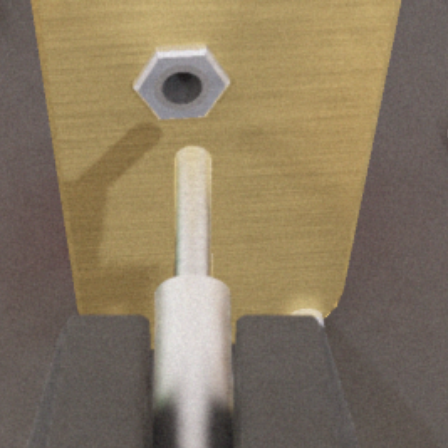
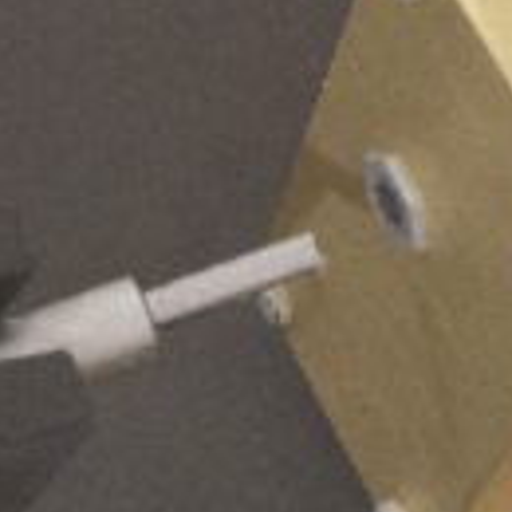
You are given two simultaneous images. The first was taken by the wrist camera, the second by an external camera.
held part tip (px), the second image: (319, 249)
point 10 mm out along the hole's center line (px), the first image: (189, 150)
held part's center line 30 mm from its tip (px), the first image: (192, 400)
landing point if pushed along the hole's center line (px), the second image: (386, 221)
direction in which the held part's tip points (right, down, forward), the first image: [0.00, -0.91, 0.41]
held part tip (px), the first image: (192, 153)
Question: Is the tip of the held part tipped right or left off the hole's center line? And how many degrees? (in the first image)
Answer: right, 6 deg
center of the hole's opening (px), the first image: (182, 88)
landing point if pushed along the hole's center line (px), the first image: (187, 108)
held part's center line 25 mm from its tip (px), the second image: (74, 340)
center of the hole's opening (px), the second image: (389, 203)
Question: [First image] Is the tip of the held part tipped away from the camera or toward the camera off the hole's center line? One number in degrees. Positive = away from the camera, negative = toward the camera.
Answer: -8
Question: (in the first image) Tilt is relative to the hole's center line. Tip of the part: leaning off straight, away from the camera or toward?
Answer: Toward
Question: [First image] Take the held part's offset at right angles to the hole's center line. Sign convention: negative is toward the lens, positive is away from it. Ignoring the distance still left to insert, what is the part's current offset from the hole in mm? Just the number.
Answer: 3
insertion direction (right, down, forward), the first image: [-0.09, -0.84, 0.54]
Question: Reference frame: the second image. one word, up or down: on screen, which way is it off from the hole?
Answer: down
